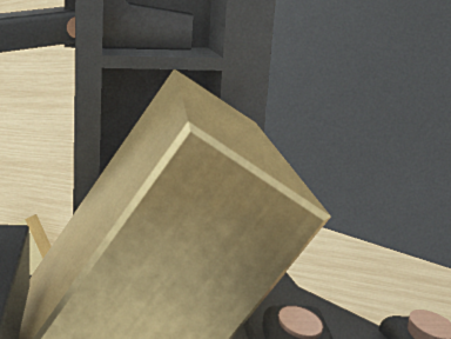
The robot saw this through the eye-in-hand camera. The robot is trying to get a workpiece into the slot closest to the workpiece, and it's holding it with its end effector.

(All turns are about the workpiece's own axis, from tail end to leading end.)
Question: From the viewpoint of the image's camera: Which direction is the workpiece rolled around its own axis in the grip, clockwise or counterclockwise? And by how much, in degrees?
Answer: 32 degrees clockwise
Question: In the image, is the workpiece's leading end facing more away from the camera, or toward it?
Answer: Away
